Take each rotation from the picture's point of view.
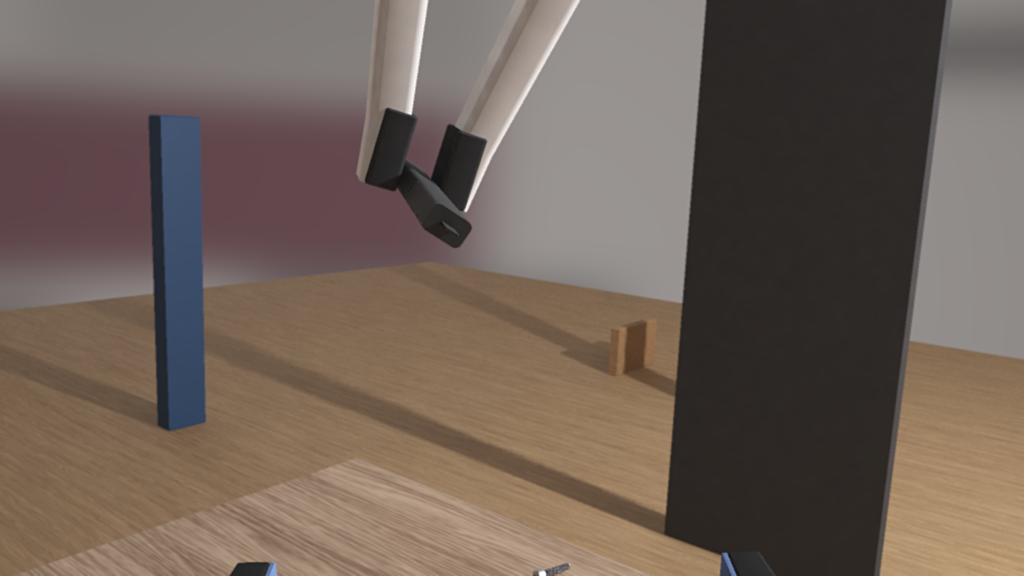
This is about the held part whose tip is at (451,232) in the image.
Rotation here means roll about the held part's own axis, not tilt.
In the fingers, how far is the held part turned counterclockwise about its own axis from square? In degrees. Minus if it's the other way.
-17
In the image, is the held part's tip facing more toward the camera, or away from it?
Toward
